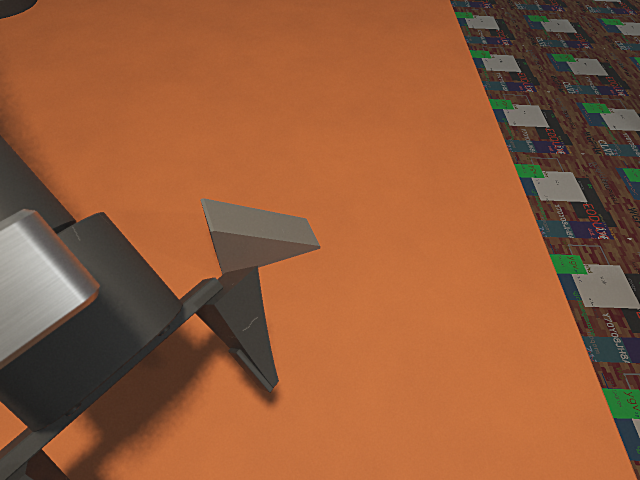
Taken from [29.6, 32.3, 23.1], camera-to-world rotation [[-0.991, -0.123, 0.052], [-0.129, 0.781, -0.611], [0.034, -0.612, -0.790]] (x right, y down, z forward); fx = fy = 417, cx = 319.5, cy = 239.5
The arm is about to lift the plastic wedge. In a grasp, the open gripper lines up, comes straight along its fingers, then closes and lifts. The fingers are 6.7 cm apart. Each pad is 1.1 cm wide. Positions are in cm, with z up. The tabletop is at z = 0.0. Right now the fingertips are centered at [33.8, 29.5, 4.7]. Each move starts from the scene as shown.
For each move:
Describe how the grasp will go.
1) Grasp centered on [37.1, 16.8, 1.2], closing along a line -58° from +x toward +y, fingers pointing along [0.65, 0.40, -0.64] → It's held firmly, and lifts cleanly.
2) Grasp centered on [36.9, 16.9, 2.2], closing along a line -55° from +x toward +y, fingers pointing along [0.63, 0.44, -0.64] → It's held firmly, and lifts cleanly.
